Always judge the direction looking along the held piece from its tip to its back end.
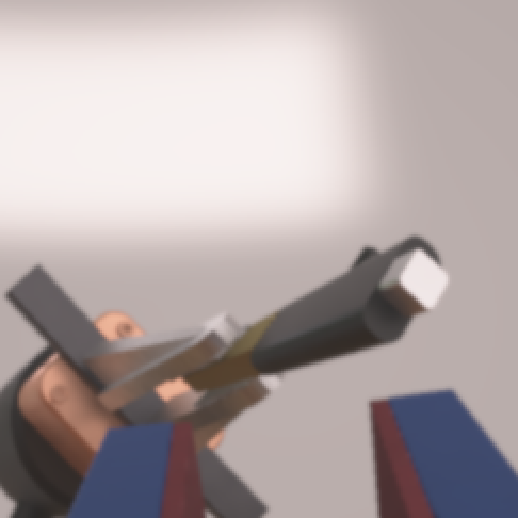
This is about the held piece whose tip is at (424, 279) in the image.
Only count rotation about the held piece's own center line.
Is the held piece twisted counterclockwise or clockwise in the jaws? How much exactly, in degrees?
8° counterclockwise
